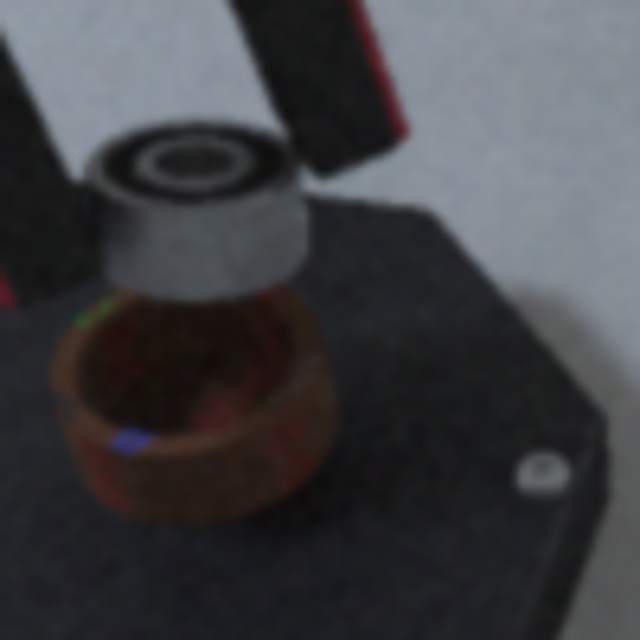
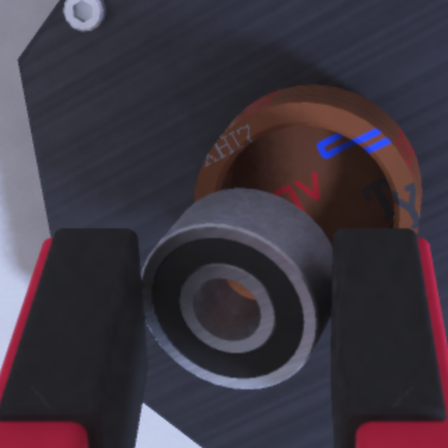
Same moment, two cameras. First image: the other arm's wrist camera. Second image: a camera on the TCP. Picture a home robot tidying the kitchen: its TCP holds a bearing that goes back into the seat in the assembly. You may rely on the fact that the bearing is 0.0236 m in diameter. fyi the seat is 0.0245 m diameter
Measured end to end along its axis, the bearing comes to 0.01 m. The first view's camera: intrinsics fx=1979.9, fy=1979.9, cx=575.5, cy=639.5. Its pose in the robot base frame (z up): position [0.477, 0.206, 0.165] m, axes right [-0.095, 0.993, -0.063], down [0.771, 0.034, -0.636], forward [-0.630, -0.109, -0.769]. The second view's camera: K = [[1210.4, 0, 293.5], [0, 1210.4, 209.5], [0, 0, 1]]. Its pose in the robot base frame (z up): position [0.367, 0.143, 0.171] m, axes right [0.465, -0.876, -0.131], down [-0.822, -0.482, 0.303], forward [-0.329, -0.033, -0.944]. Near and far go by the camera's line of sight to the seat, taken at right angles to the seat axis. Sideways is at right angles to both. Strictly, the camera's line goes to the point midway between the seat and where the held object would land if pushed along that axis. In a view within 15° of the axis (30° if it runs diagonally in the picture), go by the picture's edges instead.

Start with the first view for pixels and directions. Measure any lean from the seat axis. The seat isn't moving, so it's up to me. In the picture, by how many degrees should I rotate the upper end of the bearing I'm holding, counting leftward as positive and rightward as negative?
9°

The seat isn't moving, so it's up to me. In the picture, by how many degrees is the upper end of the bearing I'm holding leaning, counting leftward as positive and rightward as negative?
-9°

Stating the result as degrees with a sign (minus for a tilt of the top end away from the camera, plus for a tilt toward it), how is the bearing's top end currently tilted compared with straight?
-9°

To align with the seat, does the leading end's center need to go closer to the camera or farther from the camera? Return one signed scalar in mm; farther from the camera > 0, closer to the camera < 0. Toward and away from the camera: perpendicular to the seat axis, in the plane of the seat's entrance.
-5
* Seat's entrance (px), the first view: [186, 357]
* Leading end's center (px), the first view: [202, 248]
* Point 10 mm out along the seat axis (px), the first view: [166, 289]
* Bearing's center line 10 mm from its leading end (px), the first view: [194, 166]
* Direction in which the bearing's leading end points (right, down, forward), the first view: [-0.04, 0.78, 0.63]
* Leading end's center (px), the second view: [253, 270]
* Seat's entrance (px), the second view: [305, 213]
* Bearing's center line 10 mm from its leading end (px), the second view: [227, 308]
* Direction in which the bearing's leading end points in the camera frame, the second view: [0.29, -0.43, 0.85]
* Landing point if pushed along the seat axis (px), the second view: [266, 244]
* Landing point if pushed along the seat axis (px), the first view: [220, 318]

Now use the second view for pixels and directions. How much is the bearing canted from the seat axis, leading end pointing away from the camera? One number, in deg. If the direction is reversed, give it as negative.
-12

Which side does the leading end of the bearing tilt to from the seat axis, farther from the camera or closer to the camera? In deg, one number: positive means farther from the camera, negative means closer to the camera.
-12

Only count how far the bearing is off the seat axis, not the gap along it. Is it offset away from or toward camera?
Away

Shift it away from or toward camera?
Toward

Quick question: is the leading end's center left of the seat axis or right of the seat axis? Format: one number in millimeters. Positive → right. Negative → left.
-3

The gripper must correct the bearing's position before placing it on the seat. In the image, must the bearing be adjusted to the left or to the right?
To the right
